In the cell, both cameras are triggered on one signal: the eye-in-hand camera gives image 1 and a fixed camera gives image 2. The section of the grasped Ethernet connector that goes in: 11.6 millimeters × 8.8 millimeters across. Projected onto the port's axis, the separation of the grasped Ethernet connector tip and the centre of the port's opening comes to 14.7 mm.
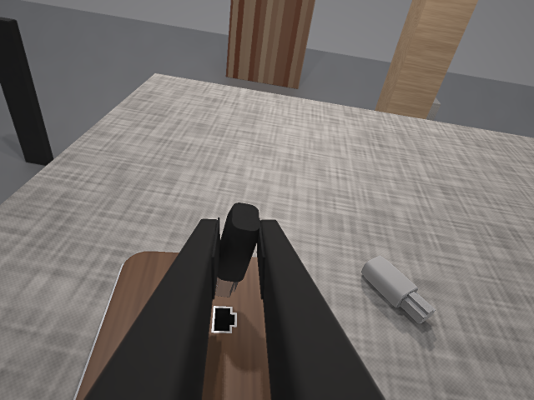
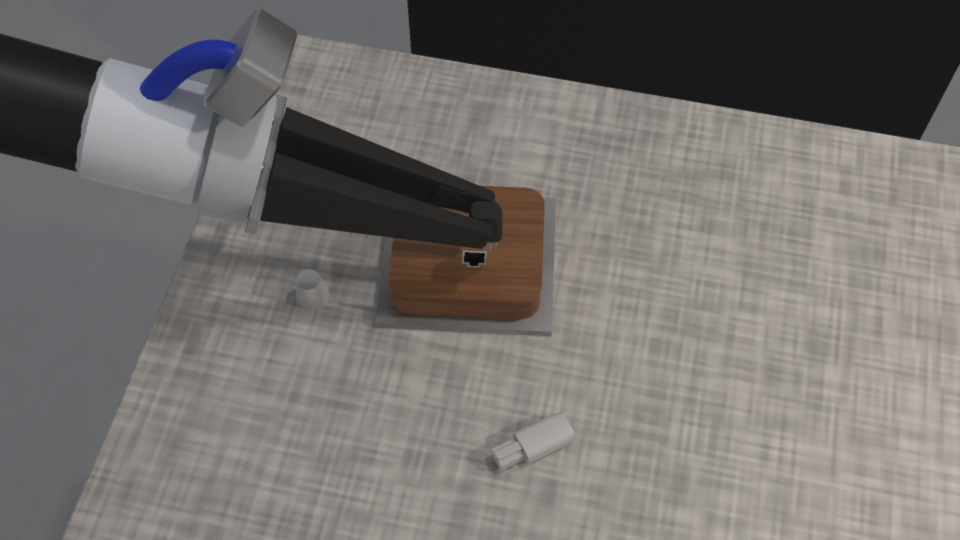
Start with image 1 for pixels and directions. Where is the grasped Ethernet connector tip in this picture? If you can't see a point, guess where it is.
[223, 286]
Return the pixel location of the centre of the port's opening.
[222, 319]
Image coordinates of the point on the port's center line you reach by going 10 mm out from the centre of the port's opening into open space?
[223, 306]
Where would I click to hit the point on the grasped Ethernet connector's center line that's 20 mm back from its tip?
[232, 257]
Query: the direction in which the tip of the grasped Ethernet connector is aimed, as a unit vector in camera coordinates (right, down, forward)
[-0.26, 0.76, 0.59]
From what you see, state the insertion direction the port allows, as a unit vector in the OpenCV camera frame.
[-0.13, 0.79, 0.60]
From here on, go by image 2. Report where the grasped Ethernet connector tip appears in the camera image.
[486, 243]
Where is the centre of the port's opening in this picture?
[474, 257]
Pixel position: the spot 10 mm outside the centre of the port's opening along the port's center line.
[474, 248]
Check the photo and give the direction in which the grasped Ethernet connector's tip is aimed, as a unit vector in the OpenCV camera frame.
[0.03, 0.40, 0.92]
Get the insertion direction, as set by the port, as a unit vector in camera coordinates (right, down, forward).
[0.00, 0.52, 0.85]
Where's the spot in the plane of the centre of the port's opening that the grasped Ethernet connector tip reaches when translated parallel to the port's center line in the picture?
[486, 256]
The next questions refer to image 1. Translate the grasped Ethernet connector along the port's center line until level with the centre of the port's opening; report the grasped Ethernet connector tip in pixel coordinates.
[221, 305]
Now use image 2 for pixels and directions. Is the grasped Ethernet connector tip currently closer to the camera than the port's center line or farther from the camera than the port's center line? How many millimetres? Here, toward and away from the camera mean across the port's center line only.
0.4 mm farther
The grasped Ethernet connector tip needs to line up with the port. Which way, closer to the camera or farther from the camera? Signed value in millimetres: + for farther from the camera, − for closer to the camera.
-0.4
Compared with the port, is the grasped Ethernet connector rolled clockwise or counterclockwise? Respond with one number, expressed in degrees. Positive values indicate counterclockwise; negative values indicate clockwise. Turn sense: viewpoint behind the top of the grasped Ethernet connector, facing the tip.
0
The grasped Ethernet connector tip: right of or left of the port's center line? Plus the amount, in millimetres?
7.5 mm right
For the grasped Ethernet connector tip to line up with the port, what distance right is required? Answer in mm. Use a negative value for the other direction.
-7.5
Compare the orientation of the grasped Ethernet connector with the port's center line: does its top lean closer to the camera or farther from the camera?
closer
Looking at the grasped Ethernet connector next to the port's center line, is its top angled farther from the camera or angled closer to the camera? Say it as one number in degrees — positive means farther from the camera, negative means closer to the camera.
-8
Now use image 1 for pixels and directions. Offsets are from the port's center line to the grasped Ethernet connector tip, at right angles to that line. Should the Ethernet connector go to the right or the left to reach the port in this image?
The right
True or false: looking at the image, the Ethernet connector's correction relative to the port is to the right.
True
